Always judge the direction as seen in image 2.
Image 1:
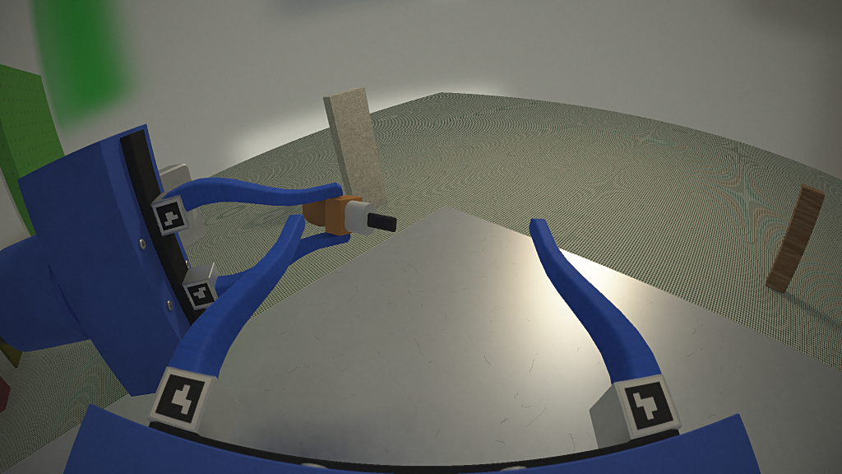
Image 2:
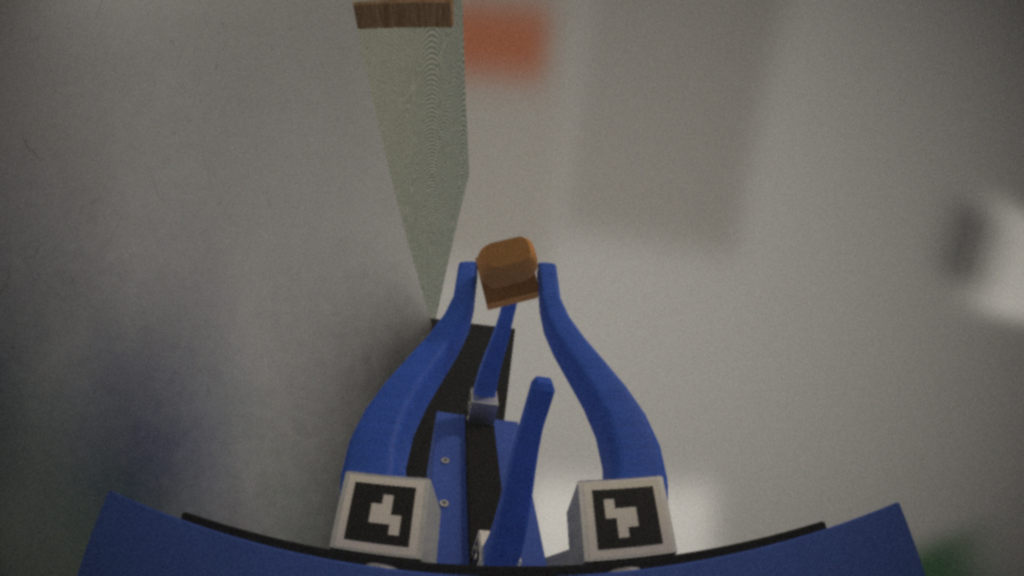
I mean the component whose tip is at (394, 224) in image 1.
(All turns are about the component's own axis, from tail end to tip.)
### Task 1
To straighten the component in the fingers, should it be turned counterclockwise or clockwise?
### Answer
clockwise
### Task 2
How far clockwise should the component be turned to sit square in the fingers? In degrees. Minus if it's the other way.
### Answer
15
